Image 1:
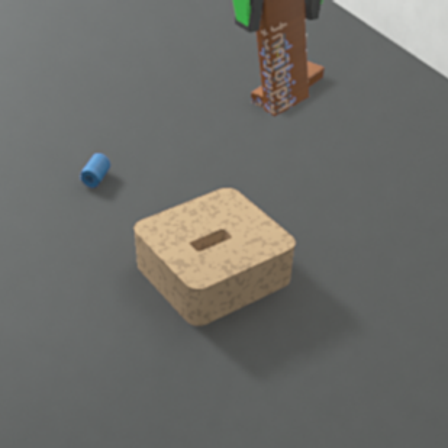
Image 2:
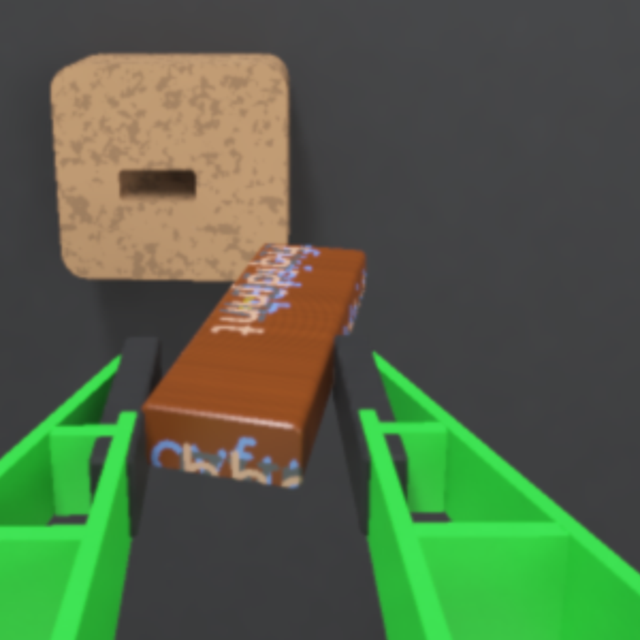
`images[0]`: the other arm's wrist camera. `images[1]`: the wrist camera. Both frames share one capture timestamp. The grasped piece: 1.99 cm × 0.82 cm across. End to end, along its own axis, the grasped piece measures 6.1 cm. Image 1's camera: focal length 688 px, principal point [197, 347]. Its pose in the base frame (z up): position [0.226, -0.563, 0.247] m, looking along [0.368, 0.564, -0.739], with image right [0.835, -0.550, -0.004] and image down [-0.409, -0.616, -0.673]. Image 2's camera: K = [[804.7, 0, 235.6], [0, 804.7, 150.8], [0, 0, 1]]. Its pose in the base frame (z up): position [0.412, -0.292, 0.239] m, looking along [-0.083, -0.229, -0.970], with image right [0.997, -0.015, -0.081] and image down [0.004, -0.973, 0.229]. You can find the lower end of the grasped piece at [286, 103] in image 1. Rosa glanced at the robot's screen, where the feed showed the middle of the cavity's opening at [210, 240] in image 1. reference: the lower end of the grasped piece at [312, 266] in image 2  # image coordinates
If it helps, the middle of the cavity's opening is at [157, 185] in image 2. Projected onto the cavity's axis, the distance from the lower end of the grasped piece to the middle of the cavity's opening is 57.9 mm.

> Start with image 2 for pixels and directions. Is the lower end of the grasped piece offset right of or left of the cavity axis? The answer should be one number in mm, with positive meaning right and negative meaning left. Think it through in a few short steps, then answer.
Tip at [312, 266], cavity at [157, 185]
Gap along the axis ≈ 57.9 mm
Pushed straight in, it lands at [310, 184]
Its miss has a component of 145.3 px right
Scale that way ≈ 3.83 px/mm
Offset = 145.3 / 3.83 = 37.9 mm
Final answer: 37.9

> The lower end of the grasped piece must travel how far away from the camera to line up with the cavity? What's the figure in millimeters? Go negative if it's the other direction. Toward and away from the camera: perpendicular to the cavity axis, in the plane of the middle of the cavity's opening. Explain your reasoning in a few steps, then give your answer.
Image 2: tip at [312, 266], cavity at [157, 185]
Image 1: tip at [286, 103], cavity at [210, 240]
Let g be the gap along the axis, d the offset away from image 2's camera, and s the offset to the right in image 2
s ≈ 37.9 mm
In image 2 it looks -3.0 mm out along the axis: 0.32 g + 0.91 d - 0.26 s = -3.0
In image 1 it looks 59.7 mm out along the axis: 0.78 g - 0.6 d + 0.18 s = 59.7
Solving: g = 57.9 mm, d = -12.8 mm
Final answer: 12.8

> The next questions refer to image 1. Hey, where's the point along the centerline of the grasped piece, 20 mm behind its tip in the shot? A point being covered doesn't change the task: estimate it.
[283, 61]

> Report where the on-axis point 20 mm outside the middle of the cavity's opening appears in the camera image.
[211, 205]

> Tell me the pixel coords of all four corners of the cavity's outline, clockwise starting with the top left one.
[187, 242], [223, 227], [233, 237], [198, 252]

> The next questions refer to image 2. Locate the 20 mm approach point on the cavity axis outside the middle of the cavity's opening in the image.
[142, 208]

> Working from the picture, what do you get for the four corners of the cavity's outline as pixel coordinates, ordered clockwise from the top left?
[118, 169], [195, 169], [196, 202], [119, 201]

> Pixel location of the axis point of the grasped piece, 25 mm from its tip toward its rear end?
[284, 321]

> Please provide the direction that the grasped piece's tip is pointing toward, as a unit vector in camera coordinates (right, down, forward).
[0.27, -0.21, 0.94]

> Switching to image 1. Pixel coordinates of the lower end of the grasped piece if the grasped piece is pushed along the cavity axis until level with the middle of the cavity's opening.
[276, 211]

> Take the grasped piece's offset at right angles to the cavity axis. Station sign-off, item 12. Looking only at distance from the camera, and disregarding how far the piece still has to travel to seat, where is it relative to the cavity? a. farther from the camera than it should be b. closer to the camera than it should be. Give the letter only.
a

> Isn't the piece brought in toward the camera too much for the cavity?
No

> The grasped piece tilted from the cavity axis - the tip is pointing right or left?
Right
